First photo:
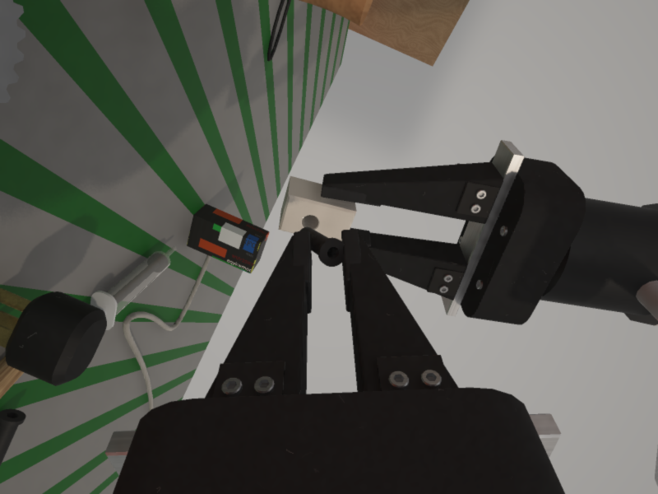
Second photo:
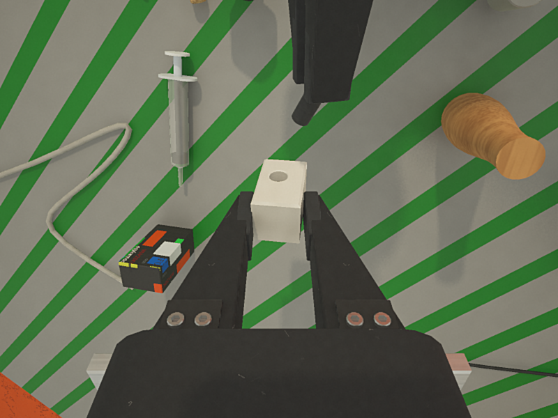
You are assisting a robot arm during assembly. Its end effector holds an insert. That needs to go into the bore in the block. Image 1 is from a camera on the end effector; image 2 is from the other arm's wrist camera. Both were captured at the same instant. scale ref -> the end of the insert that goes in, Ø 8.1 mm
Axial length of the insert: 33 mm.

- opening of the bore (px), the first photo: (310,222)
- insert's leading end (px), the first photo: (306,235)
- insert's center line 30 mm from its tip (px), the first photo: (330,251)
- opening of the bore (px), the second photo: (278,175)
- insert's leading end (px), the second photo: (300,118)
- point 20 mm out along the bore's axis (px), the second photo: (278,137)
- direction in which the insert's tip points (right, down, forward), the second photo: [-0.37, 0.50, 0.78]
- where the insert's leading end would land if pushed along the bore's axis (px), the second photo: (298,172)
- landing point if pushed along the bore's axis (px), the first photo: (307,206)
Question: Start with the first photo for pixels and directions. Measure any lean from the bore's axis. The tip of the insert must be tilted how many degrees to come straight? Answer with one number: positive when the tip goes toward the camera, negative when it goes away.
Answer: +22°
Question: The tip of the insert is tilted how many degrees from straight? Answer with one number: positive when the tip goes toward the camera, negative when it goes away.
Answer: -22°
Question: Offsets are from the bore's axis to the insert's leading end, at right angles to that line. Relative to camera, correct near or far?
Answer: Far
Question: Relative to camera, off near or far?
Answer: Near
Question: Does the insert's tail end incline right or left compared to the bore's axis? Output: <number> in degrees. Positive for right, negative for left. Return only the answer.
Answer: 18
